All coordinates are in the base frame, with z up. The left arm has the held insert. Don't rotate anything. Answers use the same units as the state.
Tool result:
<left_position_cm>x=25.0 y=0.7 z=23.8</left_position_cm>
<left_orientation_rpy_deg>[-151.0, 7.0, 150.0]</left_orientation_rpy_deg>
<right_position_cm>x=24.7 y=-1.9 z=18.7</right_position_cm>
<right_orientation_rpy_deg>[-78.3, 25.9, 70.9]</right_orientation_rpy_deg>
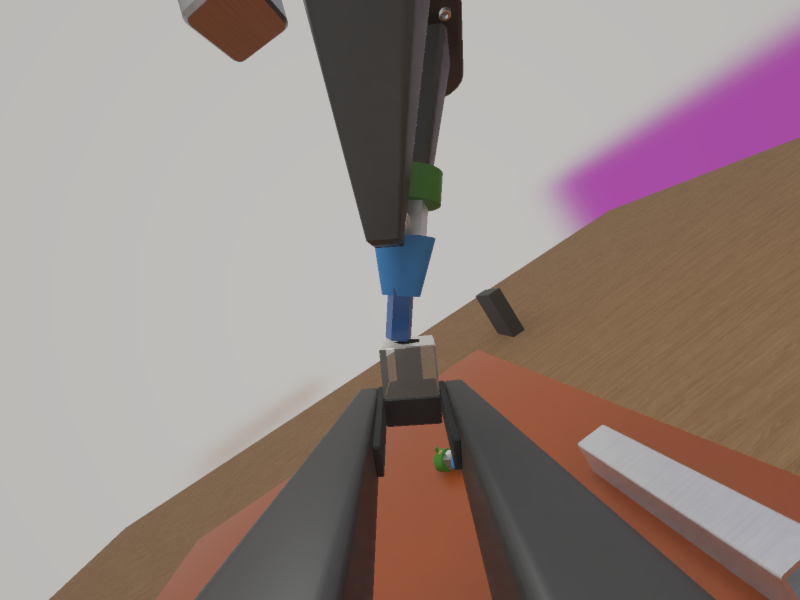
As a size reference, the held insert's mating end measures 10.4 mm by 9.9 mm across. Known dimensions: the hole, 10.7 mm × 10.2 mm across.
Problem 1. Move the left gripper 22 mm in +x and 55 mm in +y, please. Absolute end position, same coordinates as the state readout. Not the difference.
x=27.2 y=6.2 z=23.8
